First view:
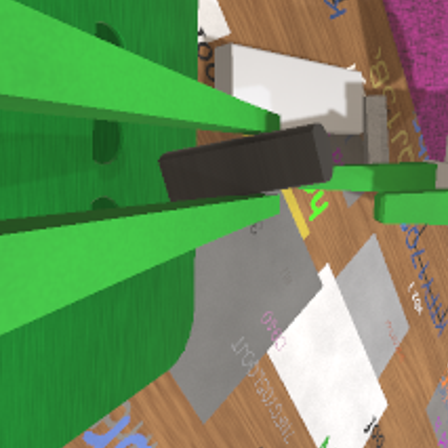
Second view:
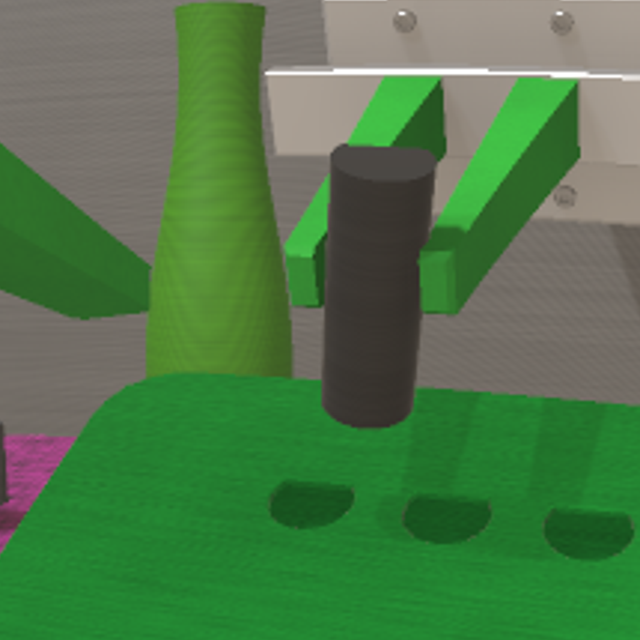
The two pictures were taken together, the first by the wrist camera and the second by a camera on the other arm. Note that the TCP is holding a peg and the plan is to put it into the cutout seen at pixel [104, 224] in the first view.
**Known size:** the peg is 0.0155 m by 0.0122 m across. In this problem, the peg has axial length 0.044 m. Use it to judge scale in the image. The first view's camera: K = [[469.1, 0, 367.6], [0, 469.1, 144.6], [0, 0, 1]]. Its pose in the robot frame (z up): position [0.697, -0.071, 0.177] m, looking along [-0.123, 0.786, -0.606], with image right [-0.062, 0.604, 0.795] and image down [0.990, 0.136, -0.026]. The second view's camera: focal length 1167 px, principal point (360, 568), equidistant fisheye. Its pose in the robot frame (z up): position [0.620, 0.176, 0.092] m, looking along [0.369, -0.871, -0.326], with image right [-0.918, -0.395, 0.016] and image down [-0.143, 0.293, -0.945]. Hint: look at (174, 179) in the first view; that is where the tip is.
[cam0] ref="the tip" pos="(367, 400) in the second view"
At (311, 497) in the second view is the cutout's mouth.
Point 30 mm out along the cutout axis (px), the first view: (200, 226)
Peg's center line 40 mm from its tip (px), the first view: (309, 154)
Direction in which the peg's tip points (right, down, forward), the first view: [-0.96, 0.17, 0.22]
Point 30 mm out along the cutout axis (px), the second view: (284, 362)
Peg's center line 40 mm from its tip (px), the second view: (381, 182)
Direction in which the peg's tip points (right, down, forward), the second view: [-0.05, 0.71, 0.70]
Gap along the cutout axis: 22.4 mm
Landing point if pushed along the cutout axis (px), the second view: (381, 501)
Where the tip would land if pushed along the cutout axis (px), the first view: (102, 178)
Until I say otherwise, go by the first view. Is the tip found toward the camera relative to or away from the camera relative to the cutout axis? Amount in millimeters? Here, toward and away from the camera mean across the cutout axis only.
Toward, 2.1 mm
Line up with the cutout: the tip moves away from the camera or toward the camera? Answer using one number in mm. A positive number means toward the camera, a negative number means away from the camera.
-2.1
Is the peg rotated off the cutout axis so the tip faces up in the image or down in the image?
Down
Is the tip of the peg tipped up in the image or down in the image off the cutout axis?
Down
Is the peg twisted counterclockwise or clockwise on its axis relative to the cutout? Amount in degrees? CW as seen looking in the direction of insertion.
Counterclockwise, 14 degrees
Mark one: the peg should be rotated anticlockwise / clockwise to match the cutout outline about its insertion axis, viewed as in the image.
clockwise
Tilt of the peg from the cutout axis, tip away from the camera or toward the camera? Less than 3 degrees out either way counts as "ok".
Away
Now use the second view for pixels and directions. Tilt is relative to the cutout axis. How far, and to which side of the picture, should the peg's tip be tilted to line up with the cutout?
10° to the right
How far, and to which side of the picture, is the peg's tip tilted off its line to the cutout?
10° to the left
